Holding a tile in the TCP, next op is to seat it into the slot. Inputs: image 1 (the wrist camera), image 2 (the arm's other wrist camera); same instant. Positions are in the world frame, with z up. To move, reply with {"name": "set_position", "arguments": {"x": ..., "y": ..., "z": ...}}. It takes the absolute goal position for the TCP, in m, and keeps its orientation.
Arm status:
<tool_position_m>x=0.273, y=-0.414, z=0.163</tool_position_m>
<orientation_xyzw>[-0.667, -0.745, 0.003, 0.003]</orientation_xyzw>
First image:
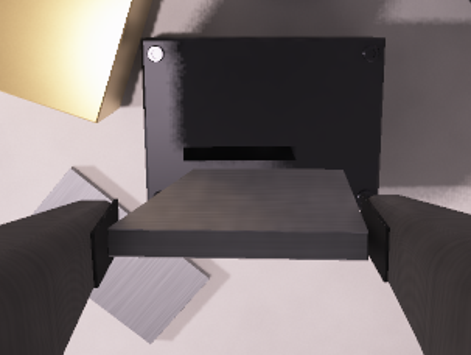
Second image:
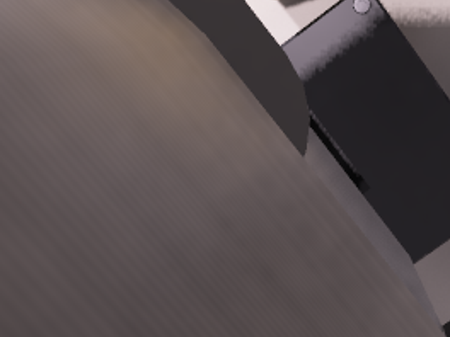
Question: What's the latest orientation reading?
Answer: [-0.667, -0.745, 0.003, 0.003]
